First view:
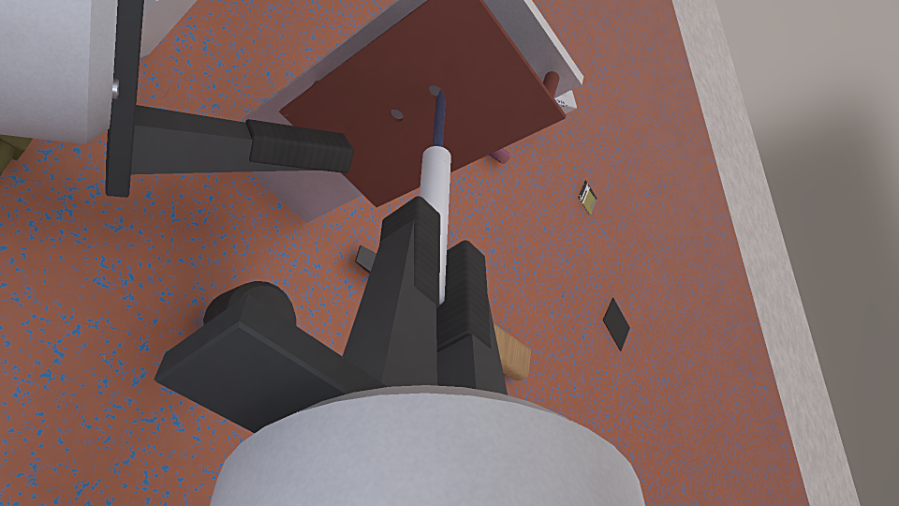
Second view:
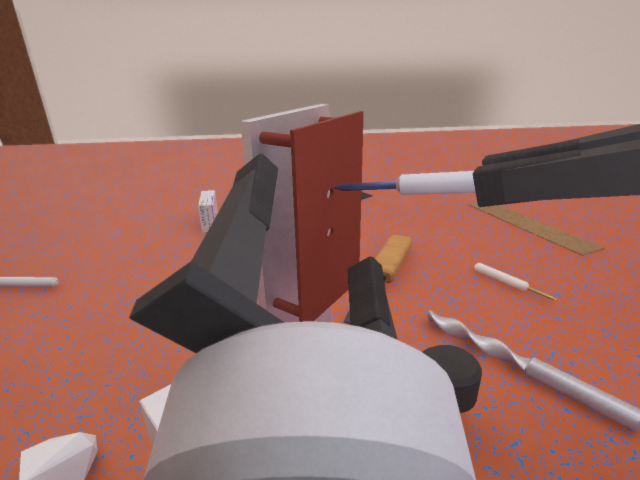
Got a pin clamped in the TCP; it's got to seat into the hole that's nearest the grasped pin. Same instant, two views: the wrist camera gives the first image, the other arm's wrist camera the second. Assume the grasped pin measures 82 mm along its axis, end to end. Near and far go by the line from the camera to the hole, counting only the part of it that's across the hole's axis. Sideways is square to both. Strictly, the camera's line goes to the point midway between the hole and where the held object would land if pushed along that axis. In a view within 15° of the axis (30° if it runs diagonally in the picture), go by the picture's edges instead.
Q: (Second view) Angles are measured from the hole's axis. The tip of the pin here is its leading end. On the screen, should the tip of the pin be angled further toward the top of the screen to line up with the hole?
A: Yes
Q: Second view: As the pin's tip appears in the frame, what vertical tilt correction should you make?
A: Tip tilted up
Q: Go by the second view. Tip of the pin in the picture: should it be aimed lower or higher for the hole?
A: higher
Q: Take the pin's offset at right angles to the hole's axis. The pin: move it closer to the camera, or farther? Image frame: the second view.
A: Farther
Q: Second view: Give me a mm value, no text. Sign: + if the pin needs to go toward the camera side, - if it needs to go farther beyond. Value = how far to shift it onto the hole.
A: -1.1
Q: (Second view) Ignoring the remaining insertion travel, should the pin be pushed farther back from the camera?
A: Yes.
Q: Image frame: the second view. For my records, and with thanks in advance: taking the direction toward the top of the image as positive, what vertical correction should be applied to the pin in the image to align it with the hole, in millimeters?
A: -3.0 mm
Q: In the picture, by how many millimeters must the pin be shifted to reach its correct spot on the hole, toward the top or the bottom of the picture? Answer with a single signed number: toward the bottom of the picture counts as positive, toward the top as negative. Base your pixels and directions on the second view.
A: +3.0 mm
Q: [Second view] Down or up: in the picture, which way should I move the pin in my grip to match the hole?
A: down
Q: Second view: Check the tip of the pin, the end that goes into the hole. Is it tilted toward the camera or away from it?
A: Toward the camera
